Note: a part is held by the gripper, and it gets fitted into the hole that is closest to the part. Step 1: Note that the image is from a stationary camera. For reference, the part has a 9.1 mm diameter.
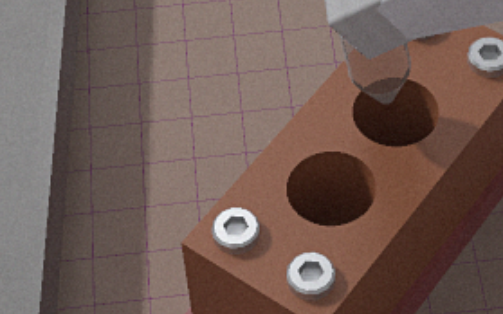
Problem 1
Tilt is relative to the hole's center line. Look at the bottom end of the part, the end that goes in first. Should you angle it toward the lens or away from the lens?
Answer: toward
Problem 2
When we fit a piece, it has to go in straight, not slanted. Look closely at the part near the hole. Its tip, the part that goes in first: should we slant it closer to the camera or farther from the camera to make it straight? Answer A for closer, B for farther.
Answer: A
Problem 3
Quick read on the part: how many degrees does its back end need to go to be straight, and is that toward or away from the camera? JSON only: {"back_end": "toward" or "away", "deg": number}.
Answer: {"back_end": "away", "deg": 6}
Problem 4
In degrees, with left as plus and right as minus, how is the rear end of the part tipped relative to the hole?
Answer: +7°
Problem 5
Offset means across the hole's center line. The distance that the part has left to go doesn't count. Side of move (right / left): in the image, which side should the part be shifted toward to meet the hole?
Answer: Right
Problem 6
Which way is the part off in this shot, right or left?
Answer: It's off to the left.
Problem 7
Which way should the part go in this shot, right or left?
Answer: It should go right.
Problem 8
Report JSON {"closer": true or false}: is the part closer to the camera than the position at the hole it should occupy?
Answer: {"closer": false}
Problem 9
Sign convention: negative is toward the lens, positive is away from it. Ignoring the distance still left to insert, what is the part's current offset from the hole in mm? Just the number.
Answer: 1
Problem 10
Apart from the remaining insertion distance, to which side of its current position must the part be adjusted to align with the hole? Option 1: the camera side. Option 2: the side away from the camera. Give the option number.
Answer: 1
